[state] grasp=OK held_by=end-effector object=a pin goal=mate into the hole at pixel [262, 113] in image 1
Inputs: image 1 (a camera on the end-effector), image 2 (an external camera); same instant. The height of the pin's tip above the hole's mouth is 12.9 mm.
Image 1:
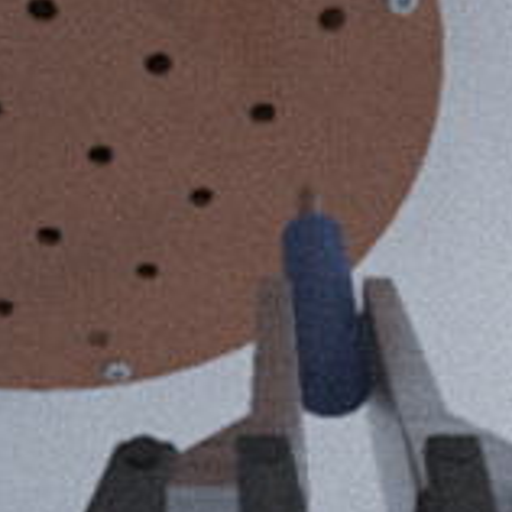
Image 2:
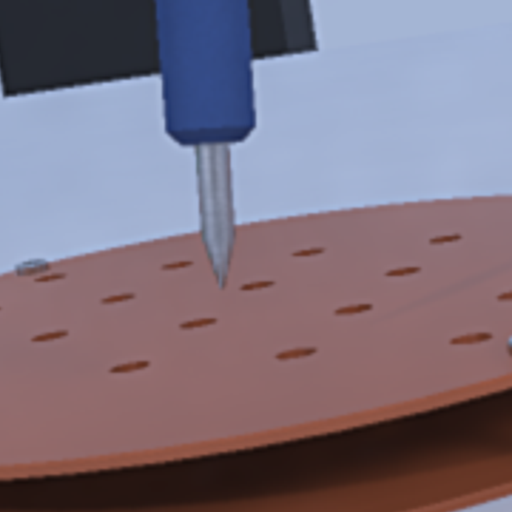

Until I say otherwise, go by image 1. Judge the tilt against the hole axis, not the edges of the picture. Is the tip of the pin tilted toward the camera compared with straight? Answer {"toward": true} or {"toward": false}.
{"toward": false}
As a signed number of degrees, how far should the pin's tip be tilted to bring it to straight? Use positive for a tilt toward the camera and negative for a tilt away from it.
+8.4°
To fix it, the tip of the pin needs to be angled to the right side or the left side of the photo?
It needs to be angled to the left side.
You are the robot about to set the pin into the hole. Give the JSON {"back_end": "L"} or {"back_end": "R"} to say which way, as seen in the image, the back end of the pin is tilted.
{"back_end": "L"}
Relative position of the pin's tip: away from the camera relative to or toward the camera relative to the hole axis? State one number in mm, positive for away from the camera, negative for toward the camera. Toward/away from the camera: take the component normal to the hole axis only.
11.6
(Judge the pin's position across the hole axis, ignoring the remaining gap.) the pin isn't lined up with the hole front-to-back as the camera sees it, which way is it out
back, away from the camera
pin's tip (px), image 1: [304, 182]
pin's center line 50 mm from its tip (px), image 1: [325, 334]
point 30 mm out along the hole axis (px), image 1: [285, 198]
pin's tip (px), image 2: [222, 288]
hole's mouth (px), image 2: [296, 353]
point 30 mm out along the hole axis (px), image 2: [261, 149]
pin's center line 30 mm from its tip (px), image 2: [206, 71]
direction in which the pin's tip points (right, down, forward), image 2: [0.07, 1.00, 0.03]
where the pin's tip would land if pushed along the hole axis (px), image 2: [237, 377]
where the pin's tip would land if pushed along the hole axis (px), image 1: [294, 148]
